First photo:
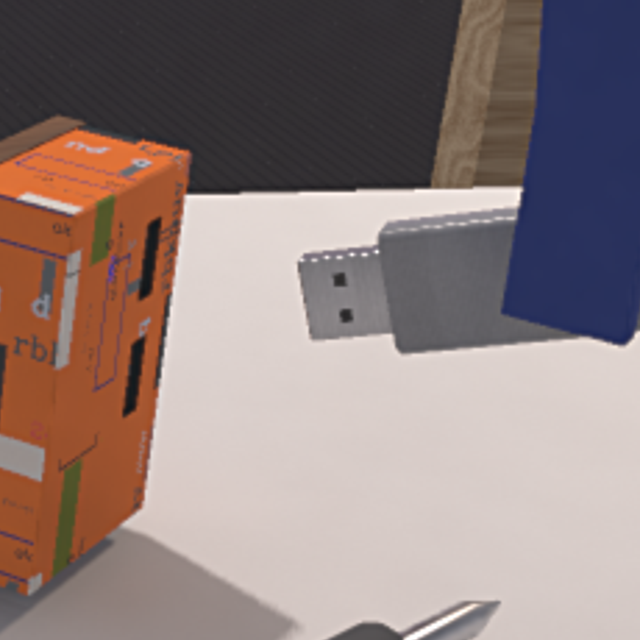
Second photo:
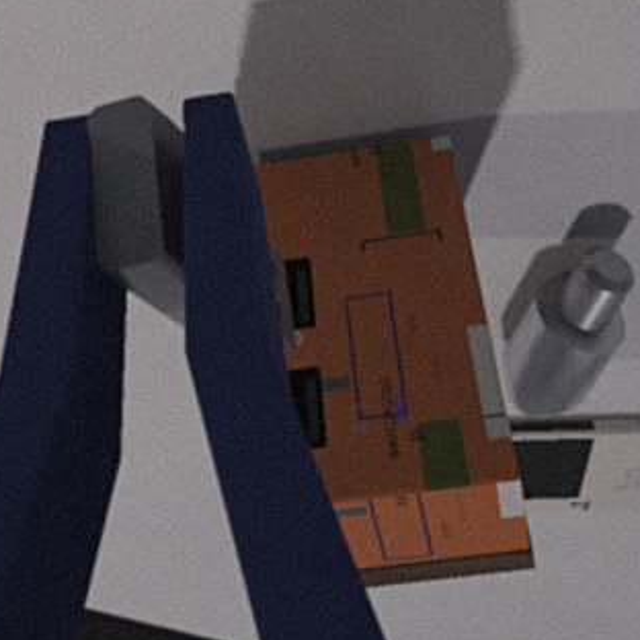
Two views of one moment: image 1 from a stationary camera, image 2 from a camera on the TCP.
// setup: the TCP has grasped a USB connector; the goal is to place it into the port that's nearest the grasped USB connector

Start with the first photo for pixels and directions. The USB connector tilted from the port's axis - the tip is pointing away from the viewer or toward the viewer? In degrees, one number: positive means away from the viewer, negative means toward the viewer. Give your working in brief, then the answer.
If it were straight, the USB connector would be seen about 72° from end-on
It's seen about 75° from end-on
Its tail end leans 75 - 72 = 3° away from the viewer, so its tip points toward the viewer
So: -3
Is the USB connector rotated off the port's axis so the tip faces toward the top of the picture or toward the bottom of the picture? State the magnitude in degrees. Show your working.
Tip at [306, 297]
20 mm back along its center line: [448, 282]
If it were straight, that would be at [441, 335]
The difference has a component of 52.4 px toward the top of the picture
At about 7.22 px/mm, that's 52.4 / 7.22 = 7.3 mm
Its tail end leans asin(7.3 / 20) = 21° that way, so its tip points toward the bottom of the picture
So: 21 degrees down
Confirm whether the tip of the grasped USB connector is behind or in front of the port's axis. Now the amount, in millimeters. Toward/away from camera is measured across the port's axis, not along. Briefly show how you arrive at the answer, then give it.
The first photo: tip at [306, 297], port at [149, 259]
The second photo: tip at [273, 305], port at [305, 407]
Let g be the gap along the axis, d the offset away from the first photo's camera, and s the offset downward in the first photo
s ≈ -0.8 mm
In the first photo it looks 22.8 mm out along the axis: 0.93 g + 0.37 d = 22.8
In the second photo it looks -0.2 mm across the axis (right is positive): -0.85 d + 0.53 s = -0.2
Solving: g = 24.6 mm, d = -0.3 mm
So: 0.3 mm in front
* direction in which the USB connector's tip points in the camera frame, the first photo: [-0.90, 0.11, 0.43]
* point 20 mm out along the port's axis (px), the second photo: [279, 321]
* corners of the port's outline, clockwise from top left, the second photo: [284, 370], [320, 365], [327, 447], [289, 452]
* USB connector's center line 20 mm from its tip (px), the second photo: [218, 259]
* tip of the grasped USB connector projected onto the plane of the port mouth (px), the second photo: [305, 413]
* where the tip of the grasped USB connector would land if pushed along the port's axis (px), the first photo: [150, 253]
